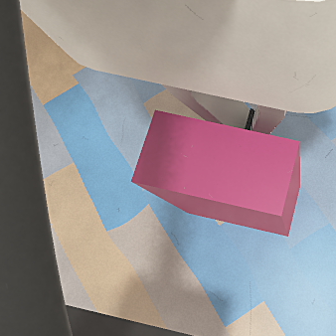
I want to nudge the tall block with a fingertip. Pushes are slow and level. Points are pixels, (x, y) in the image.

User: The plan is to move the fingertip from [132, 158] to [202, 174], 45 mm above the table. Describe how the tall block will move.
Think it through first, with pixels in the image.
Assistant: In the image, it goes mostly right.
The center of mass is at [233, 184]. Projected to the push's height, it's at [230, 180].
The push's line passes through the center of mass.
Pushing right, through the center of mass, slides it with almost no turn.
Answer: It slides along with almost no turn.
